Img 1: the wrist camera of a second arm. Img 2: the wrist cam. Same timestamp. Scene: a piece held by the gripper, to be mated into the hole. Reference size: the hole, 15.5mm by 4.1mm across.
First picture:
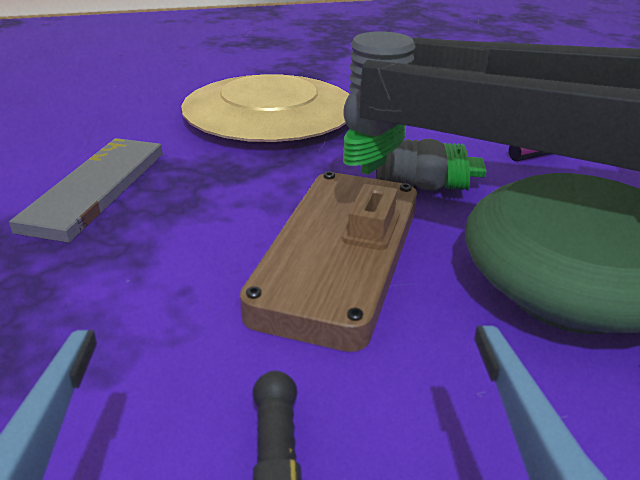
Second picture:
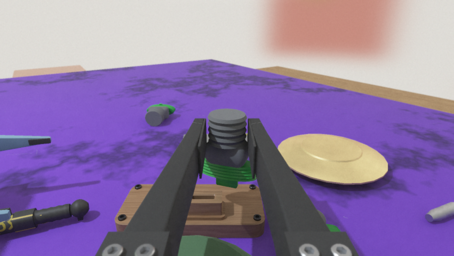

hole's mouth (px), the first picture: (373, 200)
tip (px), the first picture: (373, 167)
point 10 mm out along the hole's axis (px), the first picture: (375, 178)
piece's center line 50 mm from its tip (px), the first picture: (383, 43)
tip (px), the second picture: (226, 185)
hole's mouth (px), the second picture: (203, 196)
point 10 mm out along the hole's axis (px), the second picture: (202, 184)
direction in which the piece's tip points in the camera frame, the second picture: [0.00, 0.93, 0.38]
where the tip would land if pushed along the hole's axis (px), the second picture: (226, 192)
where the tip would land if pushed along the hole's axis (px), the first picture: (372, 180)
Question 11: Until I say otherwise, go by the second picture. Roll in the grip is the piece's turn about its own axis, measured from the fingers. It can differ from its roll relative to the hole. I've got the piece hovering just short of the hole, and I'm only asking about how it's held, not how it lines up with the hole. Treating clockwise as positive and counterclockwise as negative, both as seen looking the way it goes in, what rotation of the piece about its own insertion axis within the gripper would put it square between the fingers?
-18°
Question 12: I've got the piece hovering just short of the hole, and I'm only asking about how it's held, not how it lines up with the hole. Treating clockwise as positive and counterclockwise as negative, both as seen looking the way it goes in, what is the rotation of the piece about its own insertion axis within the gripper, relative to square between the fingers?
18°
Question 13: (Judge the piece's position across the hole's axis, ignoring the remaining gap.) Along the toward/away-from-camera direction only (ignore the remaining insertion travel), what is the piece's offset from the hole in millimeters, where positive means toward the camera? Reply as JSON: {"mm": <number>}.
{"mm": -3.3}
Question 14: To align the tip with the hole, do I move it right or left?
left
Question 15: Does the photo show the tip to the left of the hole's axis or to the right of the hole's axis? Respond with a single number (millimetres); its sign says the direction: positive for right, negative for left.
16.2
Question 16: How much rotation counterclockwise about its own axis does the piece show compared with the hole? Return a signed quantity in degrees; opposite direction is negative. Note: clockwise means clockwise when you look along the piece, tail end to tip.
-18
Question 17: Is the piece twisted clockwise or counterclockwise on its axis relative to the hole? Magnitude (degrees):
clockwise, 18°
